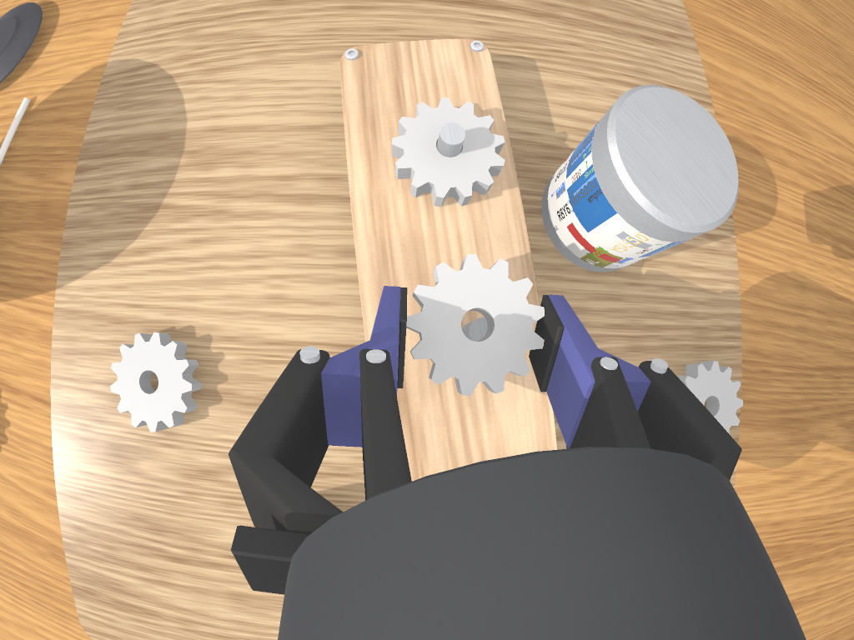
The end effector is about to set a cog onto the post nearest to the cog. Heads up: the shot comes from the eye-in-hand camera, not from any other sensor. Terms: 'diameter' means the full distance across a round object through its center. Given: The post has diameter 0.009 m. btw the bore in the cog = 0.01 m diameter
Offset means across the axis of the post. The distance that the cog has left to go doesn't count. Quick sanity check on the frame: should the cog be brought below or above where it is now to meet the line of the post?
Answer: Below
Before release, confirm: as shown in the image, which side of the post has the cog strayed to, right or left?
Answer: Left
